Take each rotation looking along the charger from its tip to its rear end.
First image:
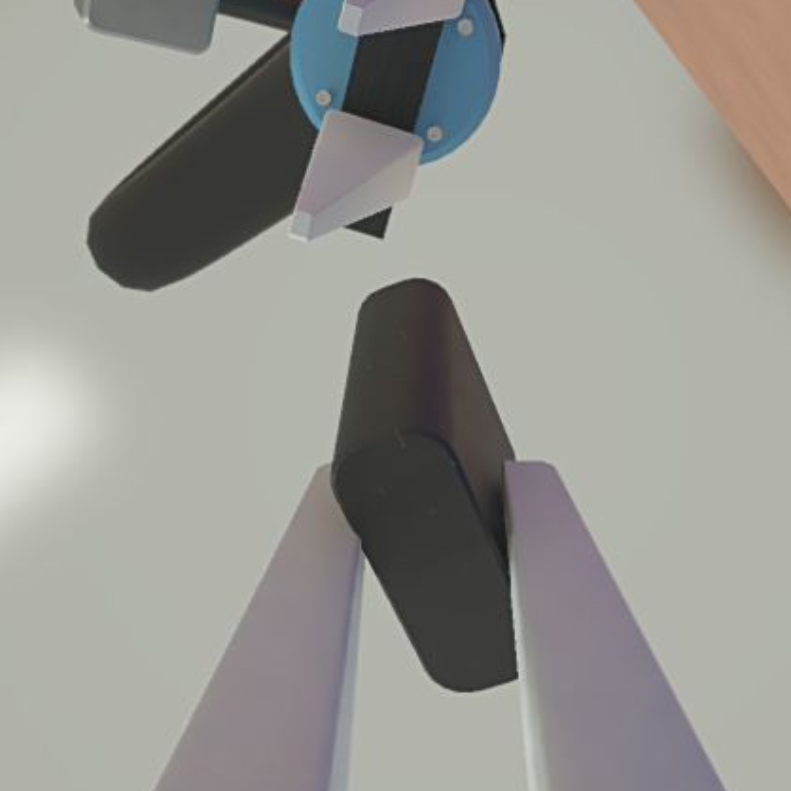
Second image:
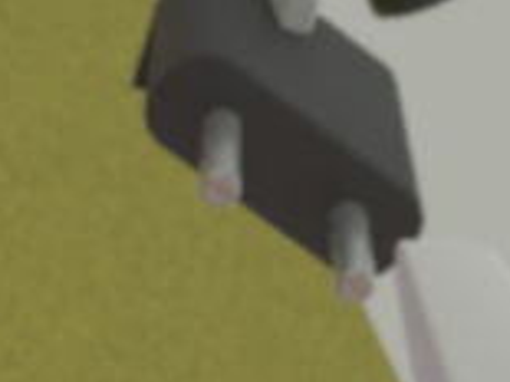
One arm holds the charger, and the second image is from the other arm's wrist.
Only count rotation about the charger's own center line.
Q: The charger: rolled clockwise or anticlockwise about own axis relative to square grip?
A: Clockwise
